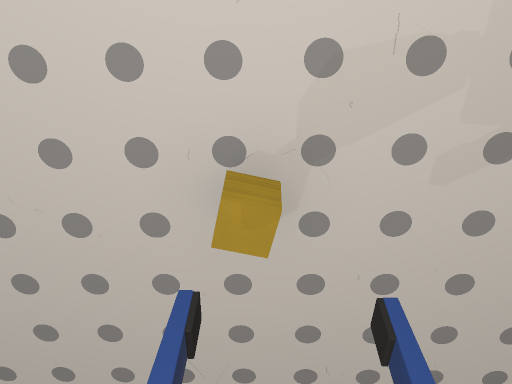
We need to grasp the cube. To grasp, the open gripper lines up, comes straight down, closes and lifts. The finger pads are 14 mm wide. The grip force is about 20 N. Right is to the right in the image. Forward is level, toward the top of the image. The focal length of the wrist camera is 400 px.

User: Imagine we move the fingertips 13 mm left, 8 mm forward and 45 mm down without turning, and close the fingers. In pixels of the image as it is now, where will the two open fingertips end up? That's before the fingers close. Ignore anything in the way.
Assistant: (186, 213) and (323, 218)

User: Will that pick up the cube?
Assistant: Yes

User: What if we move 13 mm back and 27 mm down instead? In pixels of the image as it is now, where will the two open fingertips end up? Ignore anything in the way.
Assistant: (212, 279) and (354, 284)
